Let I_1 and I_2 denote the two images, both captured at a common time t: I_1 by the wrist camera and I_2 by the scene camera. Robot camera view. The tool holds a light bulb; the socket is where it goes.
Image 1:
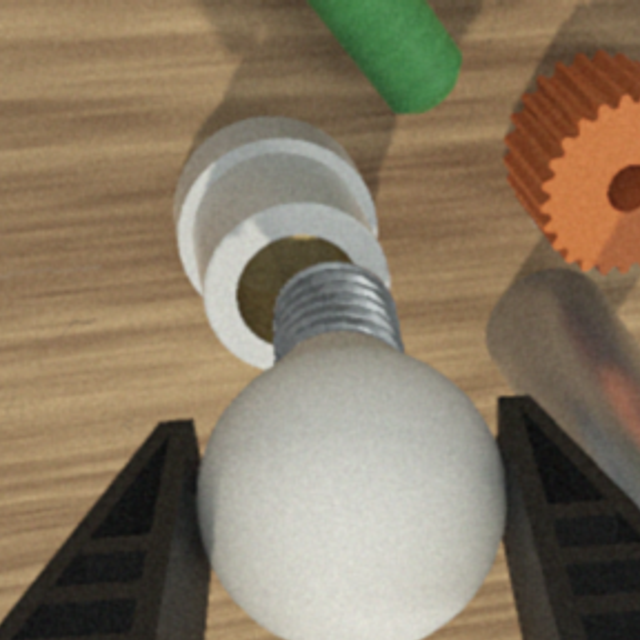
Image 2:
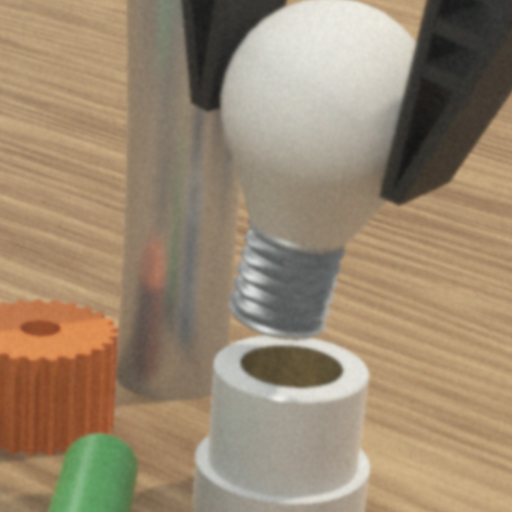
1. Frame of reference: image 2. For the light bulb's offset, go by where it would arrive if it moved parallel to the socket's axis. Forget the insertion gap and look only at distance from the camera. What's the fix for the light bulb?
Move it toward the camera.

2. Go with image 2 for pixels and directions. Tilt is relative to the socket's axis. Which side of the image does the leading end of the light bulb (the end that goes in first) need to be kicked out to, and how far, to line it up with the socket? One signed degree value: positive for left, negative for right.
-8°

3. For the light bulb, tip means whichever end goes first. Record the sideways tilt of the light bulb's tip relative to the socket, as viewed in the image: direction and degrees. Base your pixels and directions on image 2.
Left, 8°

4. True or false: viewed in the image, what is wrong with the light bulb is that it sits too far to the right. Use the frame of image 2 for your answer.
False

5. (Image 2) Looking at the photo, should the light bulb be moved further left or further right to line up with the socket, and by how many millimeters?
Further right, 3.4 mm

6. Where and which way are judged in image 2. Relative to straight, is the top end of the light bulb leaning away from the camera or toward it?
It leans 2 degrees toward the camera.
